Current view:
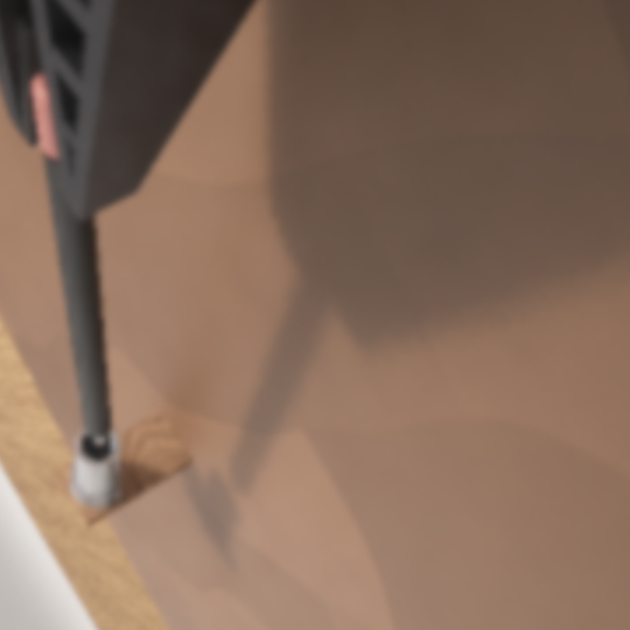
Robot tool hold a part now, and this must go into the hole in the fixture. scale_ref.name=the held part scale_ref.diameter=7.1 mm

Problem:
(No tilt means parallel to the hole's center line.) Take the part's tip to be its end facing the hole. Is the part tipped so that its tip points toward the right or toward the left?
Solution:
Its tip points toward the right.
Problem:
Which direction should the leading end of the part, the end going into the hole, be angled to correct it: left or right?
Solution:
left
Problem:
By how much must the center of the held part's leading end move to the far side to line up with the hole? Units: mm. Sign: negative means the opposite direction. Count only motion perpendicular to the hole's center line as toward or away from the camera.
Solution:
1.5
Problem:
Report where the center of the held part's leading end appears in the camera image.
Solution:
(100, 443)
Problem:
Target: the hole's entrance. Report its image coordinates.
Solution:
(97, 444)
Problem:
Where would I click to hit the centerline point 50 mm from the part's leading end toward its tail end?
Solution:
(90, 364)
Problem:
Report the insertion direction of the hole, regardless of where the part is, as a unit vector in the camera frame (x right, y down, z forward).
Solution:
[-0.06, 0.47, 0.88]
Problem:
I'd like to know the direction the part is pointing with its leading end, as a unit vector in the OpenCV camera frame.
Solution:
[-0.01, 0.49, 0.87]
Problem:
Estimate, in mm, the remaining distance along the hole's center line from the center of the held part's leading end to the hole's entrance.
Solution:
Hard to tell from this far: probably 0 to 25 mm. A closer look would settle it.
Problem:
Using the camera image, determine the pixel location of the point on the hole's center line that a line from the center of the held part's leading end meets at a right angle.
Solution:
(97, 437)
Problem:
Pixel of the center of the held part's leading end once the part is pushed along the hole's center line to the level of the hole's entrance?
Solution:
(100, 450)
